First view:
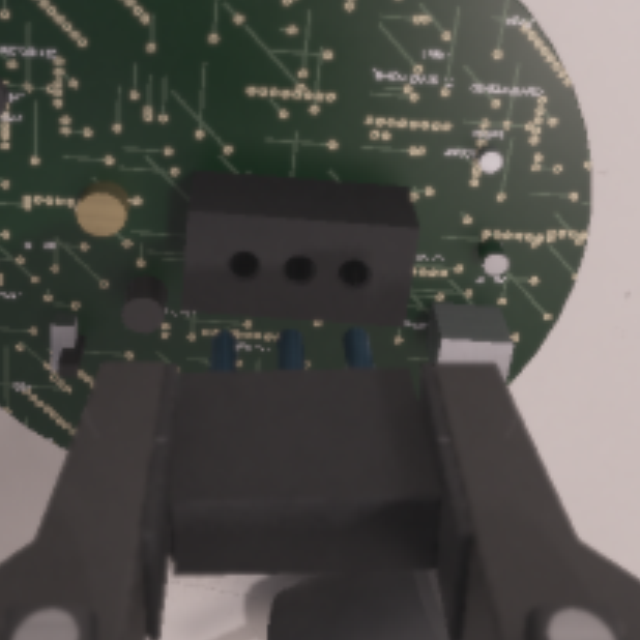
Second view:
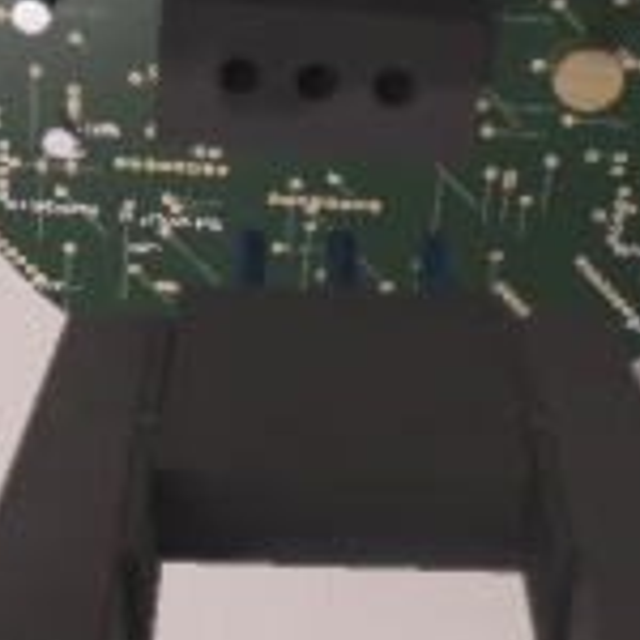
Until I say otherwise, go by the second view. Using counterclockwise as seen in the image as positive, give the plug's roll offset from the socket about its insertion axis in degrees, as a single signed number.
5.0
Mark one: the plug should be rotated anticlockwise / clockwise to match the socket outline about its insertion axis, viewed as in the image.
clockwise
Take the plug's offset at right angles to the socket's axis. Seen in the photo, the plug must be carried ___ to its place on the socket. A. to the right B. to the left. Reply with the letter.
B
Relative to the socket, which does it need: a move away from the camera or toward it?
toward
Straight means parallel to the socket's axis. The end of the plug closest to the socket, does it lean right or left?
It leans right.
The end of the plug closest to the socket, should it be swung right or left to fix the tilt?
It should be swung left.
